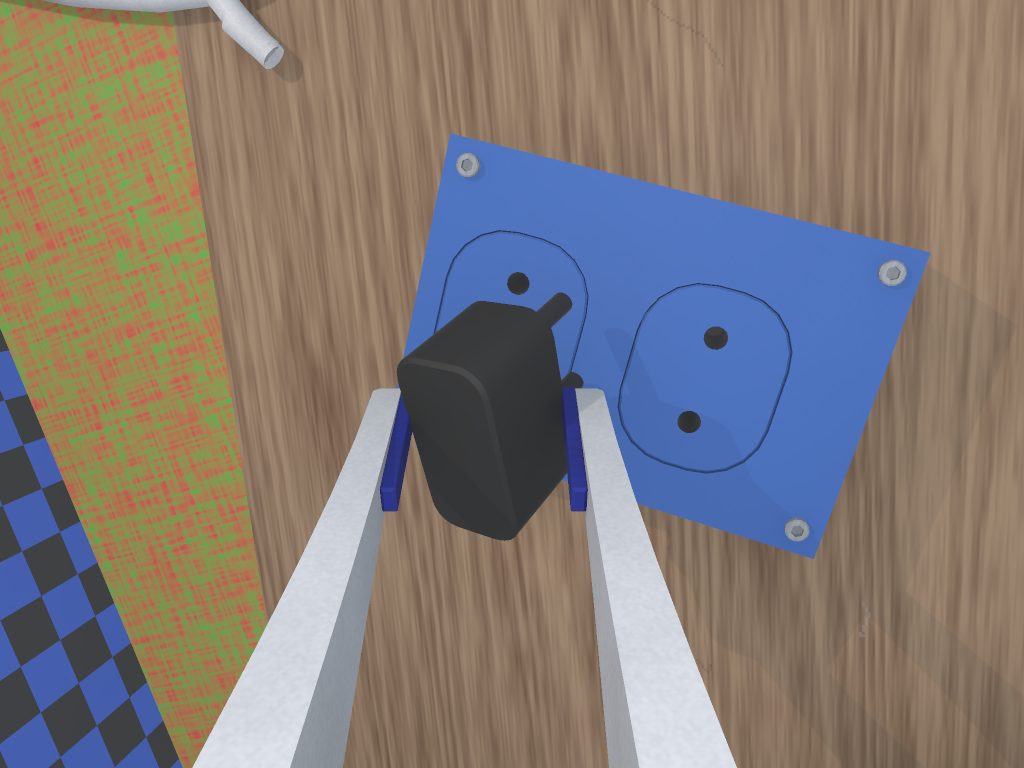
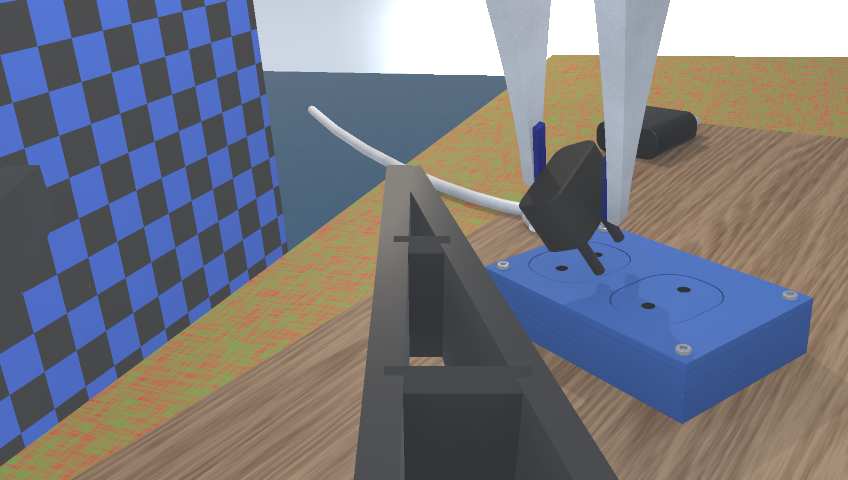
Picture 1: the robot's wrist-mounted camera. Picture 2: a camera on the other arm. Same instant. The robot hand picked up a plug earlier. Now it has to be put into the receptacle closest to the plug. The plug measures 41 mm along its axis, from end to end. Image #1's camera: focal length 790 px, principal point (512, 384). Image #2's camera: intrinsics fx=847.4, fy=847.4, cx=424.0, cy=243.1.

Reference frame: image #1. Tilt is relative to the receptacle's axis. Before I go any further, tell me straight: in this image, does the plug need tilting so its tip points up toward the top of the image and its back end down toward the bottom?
No
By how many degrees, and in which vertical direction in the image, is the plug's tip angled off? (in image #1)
21° up
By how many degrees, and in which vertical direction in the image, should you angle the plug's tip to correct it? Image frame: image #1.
21° down
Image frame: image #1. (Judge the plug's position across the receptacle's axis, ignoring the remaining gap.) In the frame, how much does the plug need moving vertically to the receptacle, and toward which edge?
2.0 mm, toward the top edge
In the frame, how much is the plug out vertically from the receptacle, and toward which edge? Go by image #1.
2.0 mm, toward the bottom edge
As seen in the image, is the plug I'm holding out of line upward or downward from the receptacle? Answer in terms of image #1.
downward
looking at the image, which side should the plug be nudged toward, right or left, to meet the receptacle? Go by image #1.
left
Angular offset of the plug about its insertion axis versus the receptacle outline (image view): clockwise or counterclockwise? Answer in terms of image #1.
counterclockwise
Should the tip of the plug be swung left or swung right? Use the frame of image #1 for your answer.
It should be swung left.
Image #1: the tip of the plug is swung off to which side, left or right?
right
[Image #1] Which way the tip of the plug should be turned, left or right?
It should be turned to the left.
